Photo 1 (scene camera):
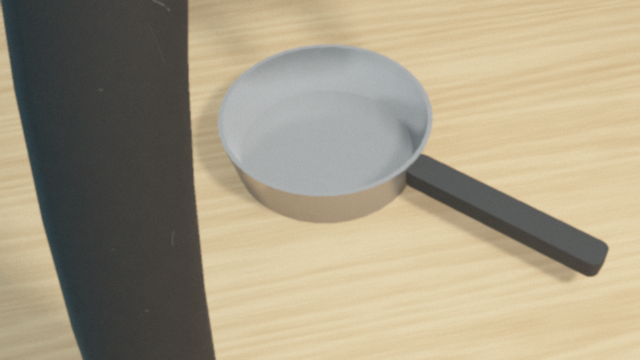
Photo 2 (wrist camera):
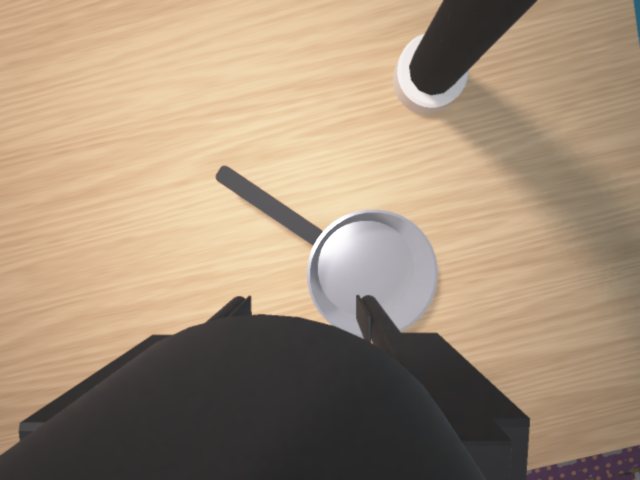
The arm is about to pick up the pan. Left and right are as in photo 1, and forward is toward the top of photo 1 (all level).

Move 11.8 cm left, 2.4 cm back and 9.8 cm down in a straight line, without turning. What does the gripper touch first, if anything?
Nothing
